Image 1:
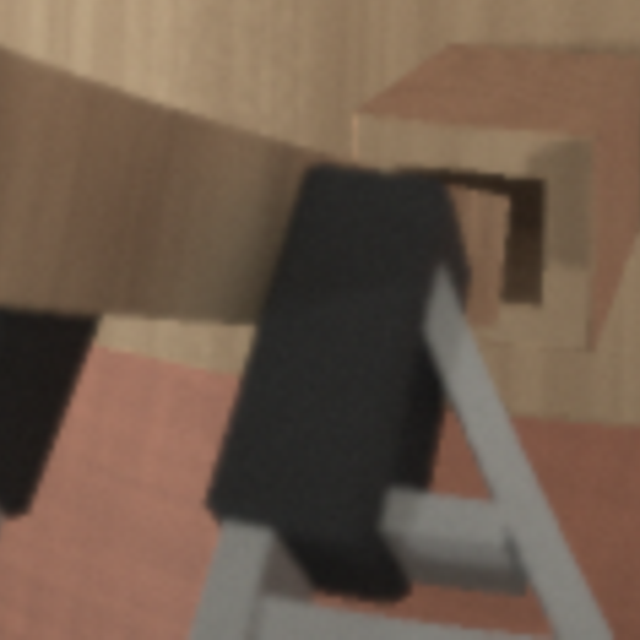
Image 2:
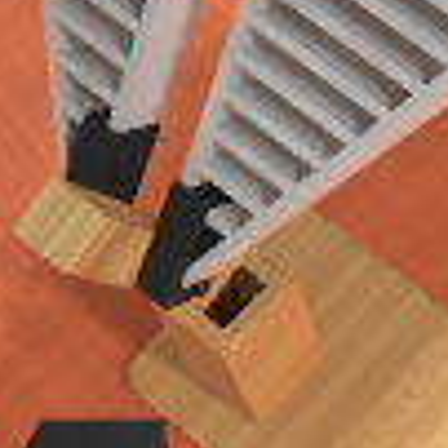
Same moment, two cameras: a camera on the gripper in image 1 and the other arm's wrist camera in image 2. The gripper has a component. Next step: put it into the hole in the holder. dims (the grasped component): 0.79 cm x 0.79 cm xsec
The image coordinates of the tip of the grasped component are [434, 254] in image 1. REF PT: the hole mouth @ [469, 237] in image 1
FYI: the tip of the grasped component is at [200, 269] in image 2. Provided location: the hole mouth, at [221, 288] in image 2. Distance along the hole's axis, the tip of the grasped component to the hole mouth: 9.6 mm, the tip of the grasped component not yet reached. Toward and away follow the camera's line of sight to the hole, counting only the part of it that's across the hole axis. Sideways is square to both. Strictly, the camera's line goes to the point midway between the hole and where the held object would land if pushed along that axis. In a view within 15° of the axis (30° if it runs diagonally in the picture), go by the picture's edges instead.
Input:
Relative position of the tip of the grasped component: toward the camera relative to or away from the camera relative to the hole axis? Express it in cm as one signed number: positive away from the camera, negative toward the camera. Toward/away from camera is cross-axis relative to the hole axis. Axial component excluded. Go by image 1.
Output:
-0.14

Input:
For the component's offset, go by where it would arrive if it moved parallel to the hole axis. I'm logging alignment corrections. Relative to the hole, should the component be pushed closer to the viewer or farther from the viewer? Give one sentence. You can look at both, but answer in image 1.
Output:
It should be pushed farther from the viewer.

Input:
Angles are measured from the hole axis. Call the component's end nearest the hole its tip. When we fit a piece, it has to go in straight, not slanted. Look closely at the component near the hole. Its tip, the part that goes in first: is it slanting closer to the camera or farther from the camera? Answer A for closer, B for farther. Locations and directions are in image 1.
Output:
B

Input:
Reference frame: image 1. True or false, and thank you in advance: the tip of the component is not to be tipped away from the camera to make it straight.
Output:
True

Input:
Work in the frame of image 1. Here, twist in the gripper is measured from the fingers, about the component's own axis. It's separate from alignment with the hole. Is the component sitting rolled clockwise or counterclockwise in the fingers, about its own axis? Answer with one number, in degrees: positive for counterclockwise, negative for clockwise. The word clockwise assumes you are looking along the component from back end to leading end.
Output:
-1

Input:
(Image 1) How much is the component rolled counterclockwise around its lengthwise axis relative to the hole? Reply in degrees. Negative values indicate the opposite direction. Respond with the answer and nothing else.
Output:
0

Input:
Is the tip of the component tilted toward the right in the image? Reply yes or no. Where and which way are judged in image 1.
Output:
yes

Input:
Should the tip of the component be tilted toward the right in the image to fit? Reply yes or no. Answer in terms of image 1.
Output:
no
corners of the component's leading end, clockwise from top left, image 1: [376, 181], [509, 198], [496, 327], [360, 307]
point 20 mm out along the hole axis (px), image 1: [392, 338]
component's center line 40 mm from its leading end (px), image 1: [55, 188]
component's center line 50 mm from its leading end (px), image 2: [62, 225]
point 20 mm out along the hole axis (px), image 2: [192, 227]
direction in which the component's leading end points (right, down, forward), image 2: [0.10, 0.06, 0.99]
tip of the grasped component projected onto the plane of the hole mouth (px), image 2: [214, 297]
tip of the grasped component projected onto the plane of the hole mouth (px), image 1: [468, 212]
